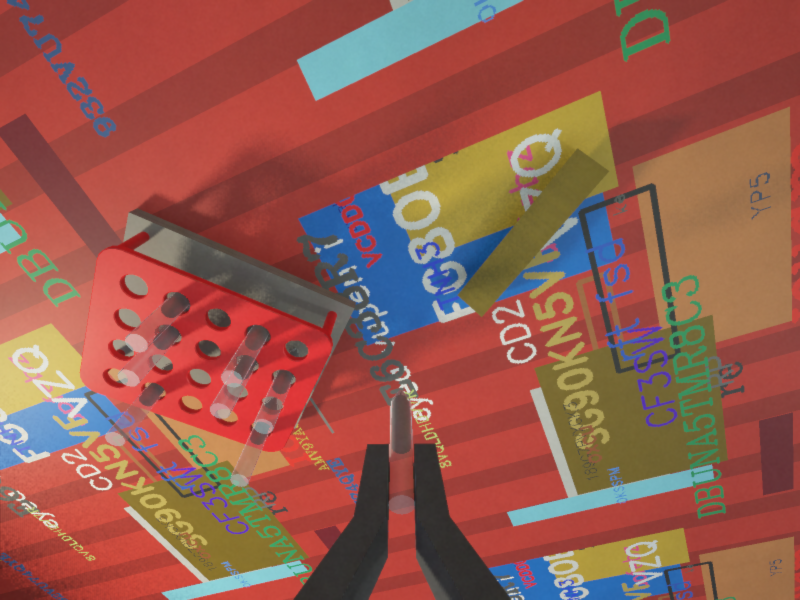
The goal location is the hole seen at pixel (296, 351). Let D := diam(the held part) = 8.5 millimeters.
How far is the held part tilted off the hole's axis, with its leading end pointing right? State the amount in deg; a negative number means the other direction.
-1
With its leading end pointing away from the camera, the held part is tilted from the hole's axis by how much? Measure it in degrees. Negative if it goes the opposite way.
3
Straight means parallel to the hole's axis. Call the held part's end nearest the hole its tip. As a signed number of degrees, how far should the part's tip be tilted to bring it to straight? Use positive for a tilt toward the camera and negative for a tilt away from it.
+3°
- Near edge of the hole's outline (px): [297, 341]
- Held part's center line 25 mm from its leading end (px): [401, 432]
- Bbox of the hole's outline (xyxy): [283, 340, 308, 361]
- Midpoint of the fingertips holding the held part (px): [401, 464]
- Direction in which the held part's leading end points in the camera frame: [0.00, -0.42, 0.91]
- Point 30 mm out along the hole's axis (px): [278, 393]
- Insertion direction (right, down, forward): [0.03, -0.47, 0.88]
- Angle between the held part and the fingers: 1°
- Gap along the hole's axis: 19.9 mm
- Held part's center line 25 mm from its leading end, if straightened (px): [398, 434]
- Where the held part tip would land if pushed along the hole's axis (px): [402, 364]
